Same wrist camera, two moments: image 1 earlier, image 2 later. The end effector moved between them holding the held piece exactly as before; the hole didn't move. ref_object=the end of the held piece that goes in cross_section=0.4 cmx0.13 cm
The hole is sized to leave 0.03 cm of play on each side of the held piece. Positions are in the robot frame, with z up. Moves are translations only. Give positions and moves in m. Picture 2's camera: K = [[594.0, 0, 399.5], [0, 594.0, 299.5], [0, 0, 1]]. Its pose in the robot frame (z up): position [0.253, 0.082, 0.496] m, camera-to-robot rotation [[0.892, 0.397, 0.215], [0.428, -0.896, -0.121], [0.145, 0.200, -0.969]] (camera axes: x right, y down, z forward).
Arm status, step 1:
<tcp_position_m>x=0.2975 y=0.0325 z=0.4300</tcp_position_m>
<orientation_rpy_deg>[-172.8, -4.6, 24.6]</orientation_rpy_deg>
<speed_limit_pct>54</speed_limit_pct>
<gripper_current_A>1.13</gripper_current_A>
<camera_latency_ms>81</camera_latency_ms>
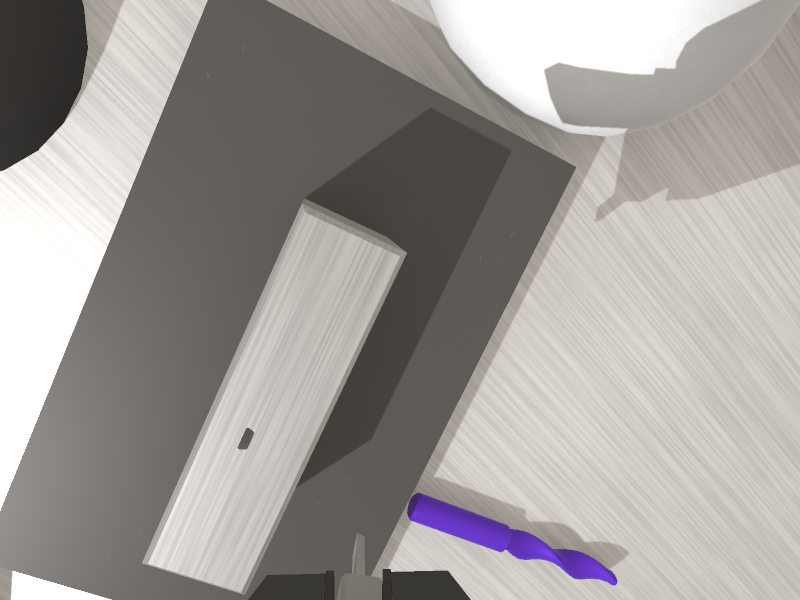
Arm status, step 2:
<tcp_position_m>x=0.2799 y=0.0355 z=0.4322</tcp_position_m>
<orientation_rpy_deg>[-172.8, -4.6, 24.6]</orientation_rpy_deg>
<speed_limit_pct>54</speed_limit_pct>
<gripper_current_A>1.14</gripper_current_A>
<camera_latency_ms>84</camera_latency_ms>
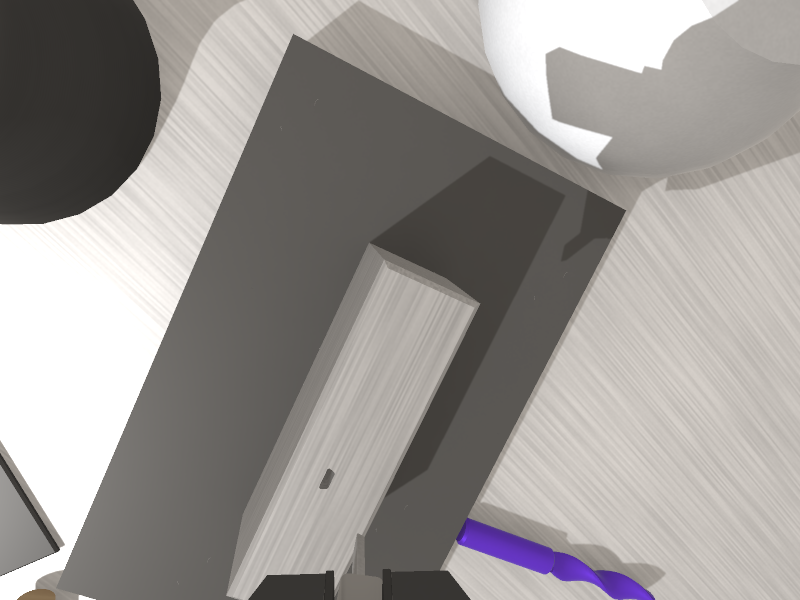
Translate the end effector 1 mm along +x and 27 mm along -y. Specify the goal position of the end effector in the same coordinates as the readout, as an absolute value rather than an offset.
x=0.2809 y=0.0085 z=0.4322

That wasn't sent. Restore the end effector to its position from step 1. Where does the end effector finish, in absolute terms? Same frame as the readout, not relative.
x=0.2975 y=0.0325 z=0.4300
